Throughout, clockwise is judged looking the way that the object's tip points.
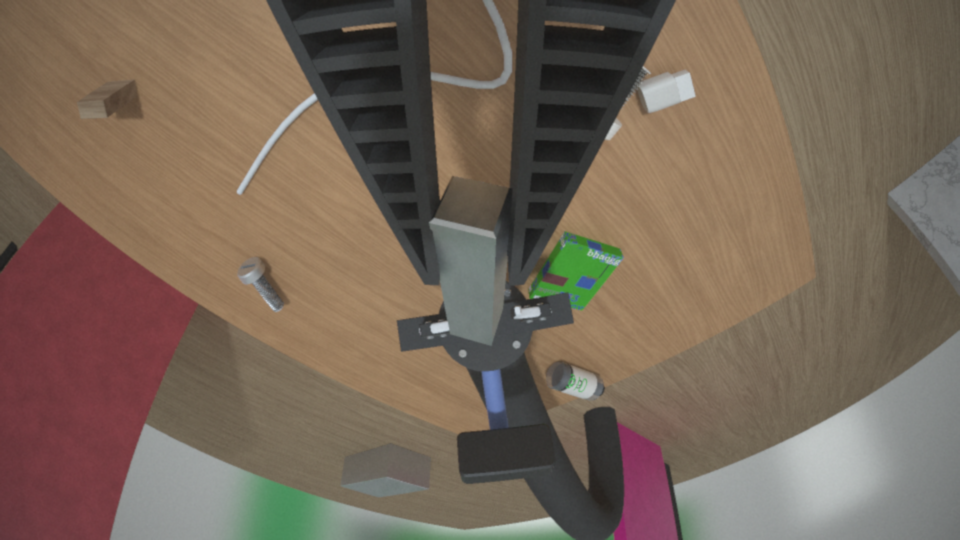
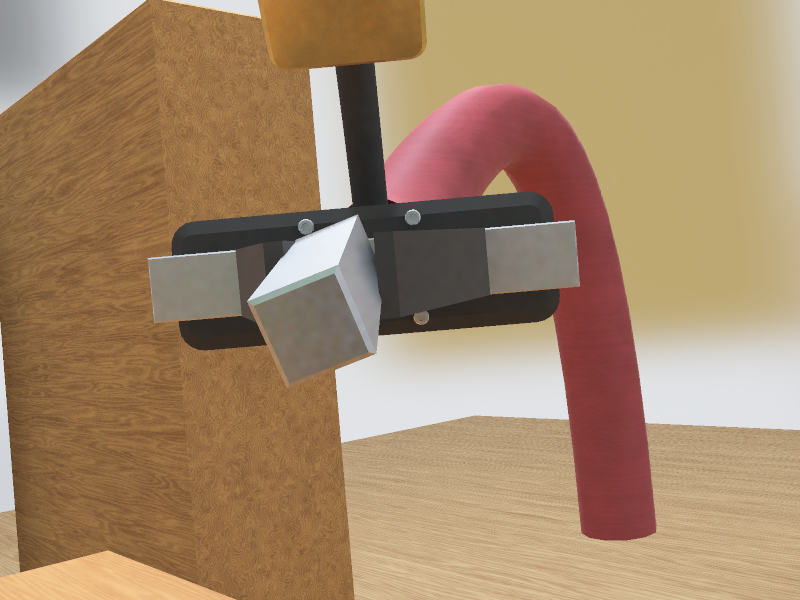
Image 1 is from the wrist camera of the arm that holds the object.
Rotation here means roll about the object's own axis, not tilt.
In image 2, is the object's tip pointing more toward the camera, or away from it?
toward
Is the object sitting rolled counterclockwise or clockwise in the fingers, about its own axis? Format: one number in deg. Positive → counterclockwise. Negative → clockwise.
-17
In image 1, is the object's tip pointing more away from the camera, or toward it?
away
